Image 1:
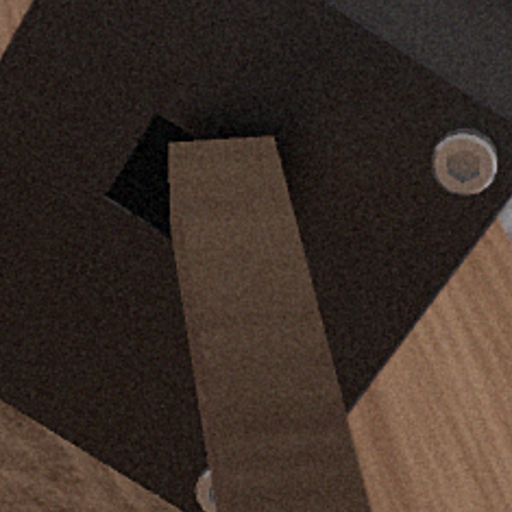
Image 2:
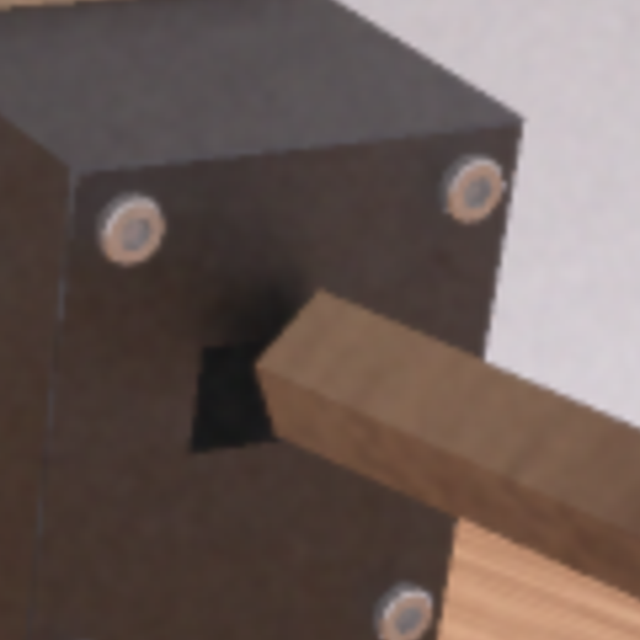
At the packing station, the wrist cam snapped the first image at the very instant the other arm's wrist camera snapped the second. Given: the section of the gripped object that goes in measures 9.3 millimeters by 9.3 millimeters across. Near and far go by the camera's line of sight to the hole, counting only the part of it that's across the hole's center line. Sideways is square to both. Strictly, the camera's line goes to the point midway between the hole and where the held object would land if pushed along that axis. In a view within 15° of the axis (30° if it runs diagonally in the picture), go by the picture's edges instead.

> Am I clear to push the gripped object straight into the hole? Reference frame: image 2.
No. Swing the gripped object's rear end 11.9° toward the bottom of the picture and 17.3° nearer to the camera, pivoting on its tip. Turn it 30.4° clockwise, as seen from its rear end. Shift the gripped object 5 mm toward the bottom of the picture. Then guide it straight in.

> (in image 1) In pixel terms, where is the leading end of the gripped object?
(221, 183)

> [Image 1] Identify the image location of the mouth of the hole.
(175, 184)

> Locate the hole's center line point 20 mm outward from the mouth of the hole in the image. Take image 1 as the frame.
(122, 274)

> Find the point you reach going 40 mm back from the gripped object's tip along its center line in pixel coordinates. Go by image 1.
(285, 487)

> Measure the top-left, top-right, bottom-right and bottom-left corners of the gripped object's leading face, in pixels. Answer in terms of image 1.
(168, 142), (273, 136), (272, 223), (170, 230)

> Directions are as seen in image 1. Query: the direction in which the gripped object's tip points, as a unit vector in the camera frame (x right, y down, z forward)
[-0.13, -0.60, 0.79]

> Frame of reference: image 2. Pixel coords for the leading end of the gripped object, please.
(297, 363)

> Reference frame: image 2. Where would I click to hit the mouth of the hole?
(244, 394)

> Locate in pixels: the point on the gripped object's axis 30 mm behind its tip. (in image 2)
(586, 490)

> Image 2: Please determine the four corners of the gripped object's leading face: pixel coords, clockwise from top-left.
(319, 290), (339, 361), (276, 435), (255, 364)

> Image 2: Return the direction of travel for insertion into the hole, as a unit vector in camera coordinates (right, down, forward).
[-0.50, -0.50, 0.71]

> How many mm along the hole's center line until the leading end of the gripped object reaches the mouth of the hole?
2 mm

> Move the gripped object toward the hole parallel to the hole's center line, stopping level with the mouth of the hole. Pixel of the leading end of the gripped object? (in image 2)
(283, 351)

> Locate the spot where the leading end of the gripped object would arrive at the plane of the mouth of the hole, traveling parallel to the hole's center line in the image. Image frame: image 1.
(226, 173)

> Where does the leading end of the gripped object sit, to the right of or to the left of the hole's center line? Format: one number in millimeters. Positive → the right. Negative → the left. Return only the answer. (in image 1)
4
